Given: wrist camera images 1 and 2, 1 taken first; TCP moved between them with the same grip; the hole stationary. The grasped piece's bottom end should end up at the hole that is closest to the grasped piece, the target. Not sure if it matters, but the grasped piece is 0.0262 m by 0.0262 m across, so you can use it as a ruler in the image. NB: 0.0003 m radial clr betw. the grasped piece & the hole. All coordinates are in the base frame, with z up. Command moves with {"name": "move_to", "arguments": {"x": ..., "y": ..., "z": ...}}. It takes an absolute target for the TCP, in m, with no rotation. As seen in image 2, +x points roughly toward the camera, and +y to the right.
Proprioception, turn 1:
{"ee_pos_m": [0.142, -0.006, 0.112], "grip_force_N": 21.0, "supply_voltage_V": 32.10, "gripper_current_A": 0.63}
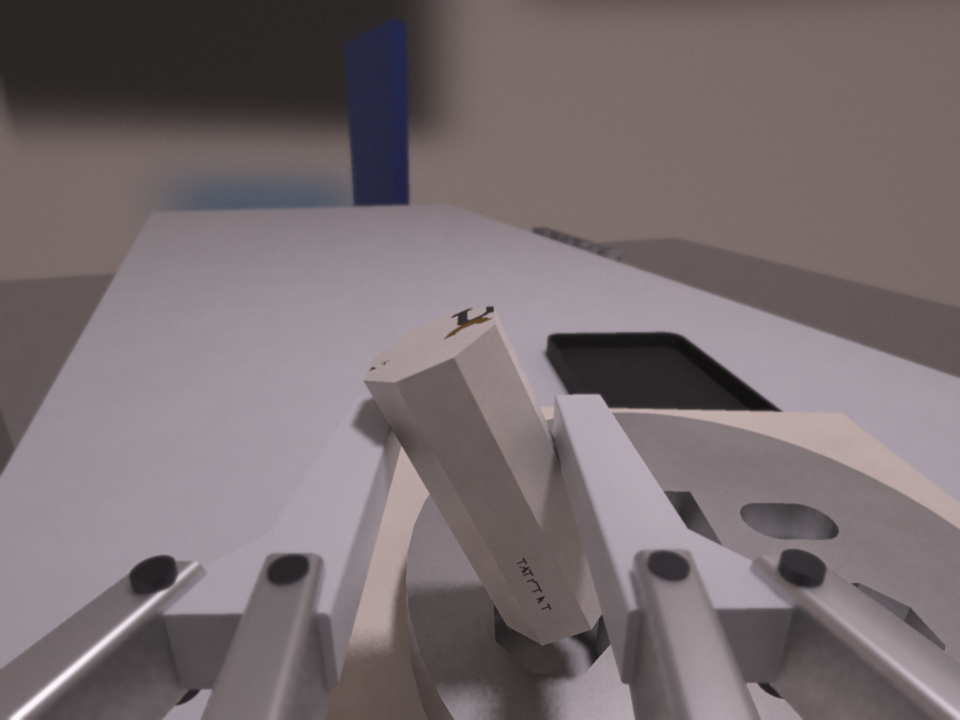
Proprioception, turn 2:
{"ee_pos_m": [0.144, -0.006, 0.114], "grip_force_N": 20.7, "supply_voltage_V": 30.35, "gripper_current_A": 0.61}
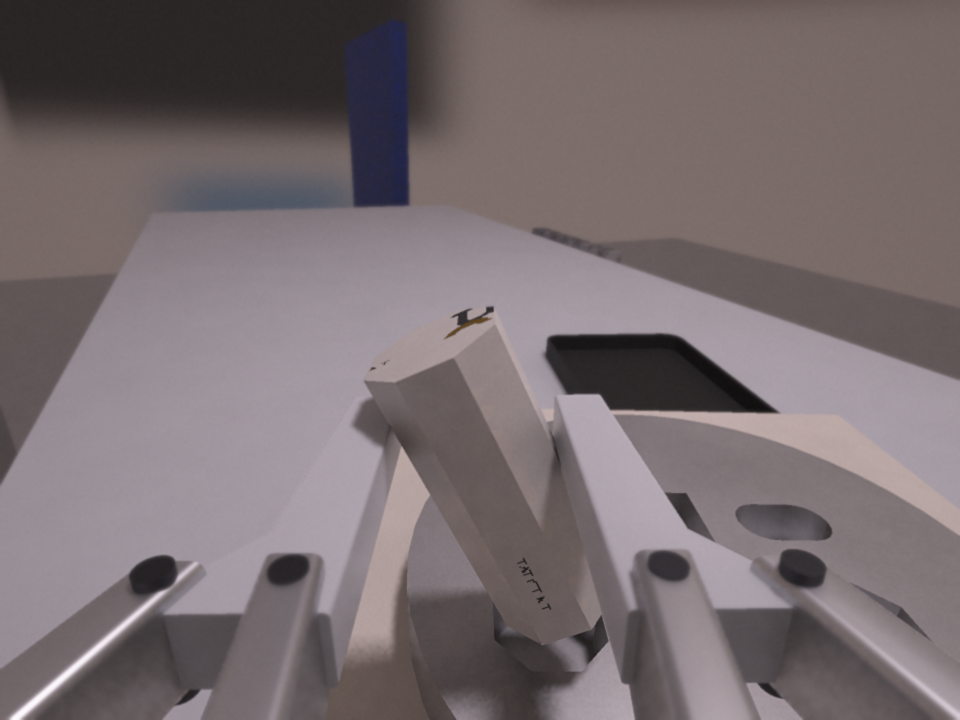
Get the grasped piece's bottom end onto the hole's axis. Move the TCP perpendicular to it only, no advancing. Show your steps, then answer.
Now at [0.144, -0.006, 0.114]
Move by [-0.002, -0.001, 0.000]
x: 0.144 - 0.002 = 0.142
y: -0.006 - 0.001 = -0.007
z: 0.114 + 0.000 = 0.114
So: {"name": "move_to", "arguments": {"x": 0.142, "y": -0.007, "z": 0.114}}
